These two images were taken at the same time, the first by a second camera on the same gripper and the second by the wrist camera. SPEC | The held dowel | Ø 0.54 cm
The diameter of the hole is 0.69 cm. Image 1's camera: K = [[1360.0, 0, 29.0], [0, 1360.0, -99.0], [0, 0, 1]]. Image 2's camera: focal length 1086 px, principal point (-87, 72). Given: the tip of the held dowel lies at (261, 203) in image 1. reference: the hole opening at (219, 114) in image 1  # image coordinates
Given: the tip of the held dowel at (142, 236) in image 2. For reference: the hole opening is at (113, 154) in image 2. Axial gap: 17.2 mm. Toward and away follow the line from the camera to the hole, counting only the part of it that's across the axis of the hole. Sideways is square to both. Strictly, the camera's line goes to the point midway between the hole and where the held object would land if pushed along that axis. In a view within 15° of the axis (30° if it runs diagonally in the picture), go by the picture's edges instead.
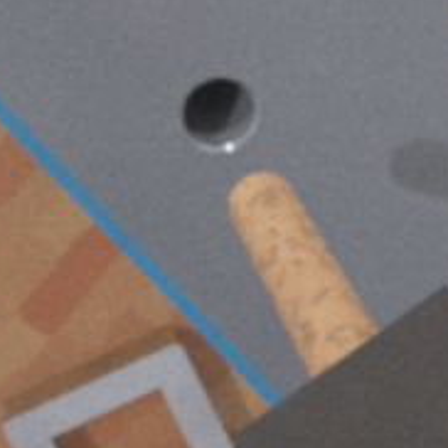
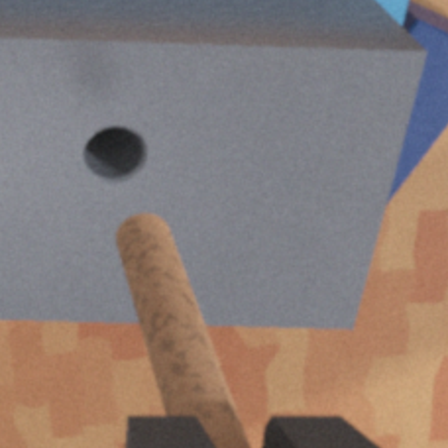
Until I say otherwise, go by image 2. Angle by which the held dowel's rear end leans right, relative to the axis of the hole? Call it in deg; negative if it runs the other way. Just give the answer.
0
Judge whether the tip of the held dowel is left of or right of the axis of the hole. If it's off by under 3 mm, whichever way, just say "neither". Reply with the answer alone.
neither
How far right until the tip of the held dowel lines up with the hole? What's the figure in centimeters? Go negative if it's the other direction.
-0.02
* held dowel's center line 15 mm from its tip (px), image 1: (314, 299)
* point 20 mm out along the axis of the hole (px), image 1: (276, 213)
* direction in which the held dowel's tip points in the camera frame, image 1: [-0.09, -0.25, 0.97]
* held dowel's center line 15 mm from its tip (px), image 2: (175, 334)
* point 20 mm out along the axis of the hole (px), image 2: (147, 258)
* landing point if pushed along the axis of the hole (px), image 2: (114, 149)
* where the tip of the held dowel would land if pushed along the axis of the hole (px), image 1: (214, 119)
